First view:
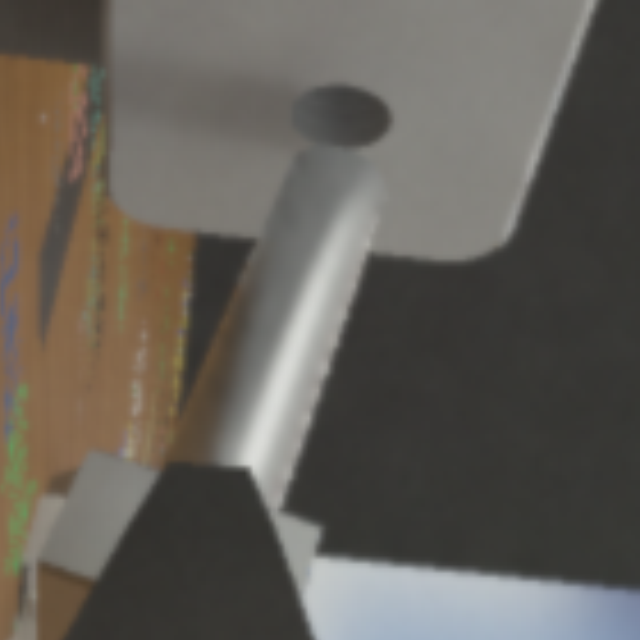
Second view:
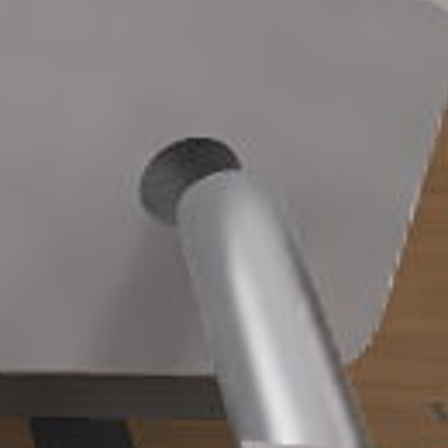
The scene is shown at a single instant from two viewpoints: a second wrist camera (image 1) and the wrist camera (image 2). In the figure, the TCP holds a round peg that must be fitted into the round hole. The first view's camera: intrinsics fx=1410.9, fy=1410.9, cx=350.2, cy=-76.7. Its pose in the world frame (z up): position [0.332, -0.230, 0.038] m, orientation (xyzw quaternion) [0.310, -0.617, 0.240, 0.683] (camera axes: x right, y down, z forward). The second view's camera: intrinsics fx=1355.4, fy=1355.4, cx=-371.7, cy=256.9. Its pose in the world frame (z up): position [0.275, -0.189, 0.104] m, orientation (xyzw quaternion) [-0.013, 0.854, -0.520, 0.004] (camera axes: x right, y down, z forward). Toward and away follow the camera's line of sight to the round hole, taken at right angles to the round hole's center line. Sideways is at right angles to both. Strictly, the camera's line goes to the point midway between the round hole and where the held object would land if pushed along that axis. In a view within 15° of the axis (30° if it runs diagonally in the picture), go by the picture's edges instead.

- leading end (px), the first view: [337, 182]
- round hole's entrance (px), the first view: [340, 117]
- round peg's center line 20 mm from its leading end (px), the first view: [275, 343]
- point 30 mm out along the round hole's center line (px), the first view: [320, 392]
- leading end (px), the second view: [228, 210]
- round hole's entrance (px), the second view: [190, 183]
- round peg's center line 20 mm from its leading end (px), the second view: [272, 349]
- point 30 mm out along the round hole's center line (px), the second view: [311, 328]
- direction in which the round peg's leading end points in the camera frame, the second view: [0.14, -0.64, 0.75]
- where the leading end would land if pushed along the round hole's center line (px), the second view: [204, 181]
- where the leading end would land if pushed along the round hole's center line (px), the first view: [341, 126]
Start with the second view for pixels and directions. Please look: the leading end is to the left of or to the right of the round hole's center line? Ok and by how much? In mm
right, 1 mm
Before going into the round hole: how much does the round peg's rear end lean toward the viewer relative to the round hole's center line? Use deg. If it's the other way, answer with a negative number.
-5
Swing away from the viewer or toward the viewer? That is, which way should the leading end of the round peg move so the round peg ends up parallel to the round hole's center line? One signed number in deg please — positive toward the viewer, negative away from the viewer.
-5
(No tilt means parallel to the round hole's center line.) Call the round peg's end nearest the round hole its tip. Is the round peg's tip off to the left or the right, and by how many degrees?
The right, 14°
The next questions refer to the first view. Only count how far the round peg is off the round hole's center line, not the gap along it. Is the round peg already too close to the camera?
No
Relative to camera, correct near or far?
Near
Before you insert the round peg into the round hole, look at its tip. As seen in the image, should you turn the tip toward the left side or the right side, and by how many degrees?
The left side, 13 degrees
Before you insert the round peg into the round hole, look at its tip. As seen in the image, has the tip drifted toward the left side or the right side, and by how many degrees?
The right side, 13 degrees
